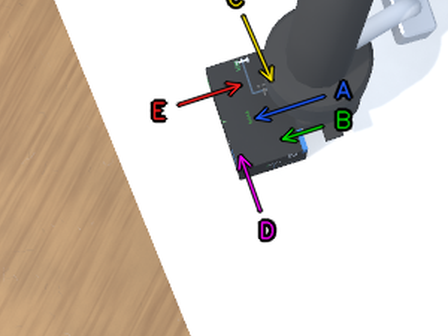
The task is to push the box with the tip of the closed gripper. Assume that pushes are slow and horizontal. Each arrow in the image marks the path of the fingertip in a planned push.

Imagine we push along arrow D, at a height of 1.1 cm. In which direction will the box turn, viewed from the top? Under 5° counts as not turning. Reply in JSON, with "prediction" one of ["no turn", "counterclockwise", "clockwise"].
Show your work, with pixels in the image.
The push goes from (260, 210) to (240, 156).
In the image, it goes mostly up.
The center of mass is at (256, 114).
The push's line passes left of the center of mass.
Pushing up, left of the center of mass, turns it clockwise.
Answer: {"prediction": "clockwise"}
